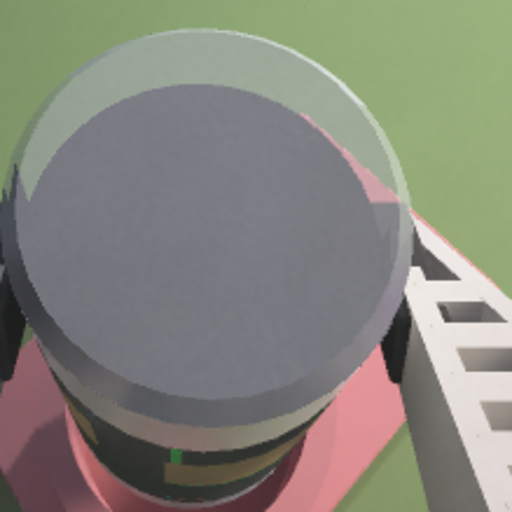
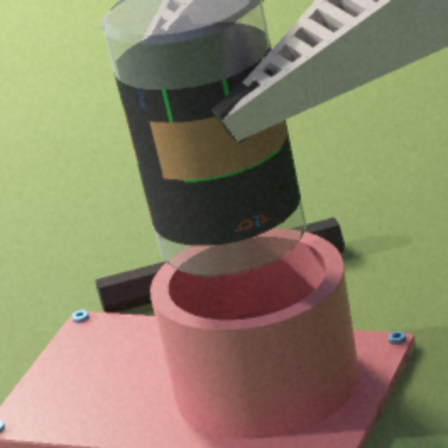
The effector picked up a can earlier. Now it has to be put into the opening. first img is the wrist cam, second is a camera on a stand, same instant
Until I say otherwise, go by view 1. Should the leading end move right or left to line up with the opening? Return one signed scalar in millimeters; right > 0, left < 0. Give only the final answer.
0
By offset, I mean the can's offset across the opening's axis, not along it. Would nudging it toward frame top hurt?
Yes
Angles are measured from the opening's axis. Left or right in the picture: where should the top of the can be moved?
Left
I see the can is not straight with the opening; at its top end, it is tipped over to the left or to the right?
It is tipped to the right.
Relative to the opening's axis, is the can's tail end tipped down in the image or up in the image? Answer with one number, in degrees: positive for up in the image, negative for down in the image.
1
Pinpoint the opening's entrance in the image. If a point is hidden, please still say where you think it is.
[187, 387]
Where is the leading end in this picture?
[188, 361]
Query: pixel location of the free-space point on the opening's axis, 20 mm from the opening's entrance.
[186, 365]
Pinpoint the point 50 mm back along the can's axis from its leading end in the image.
[197, 275]
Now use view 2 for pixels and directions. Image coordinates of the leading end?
[234, 241]
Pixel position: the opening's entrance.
[247, 276]
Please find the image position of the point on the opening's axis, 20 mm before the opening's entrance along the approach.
[237, 223]
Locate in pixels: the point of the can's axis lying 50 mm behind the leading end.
[202, 99]
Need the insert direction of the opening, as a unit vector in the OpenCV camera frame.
[0.10, 0.79, 0.60]
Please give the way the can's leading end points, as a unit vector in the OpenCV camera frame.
[0.14, 0.79, 0.59]
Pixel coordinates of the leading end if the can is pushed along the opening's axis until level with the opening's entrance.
[241, 278]
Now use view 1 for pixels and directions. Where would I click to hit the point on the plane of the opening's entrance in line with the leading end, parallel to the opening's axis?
[188, 376]
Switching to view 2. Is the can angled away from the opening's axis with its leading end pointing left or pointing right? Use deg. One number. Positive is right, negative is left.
2
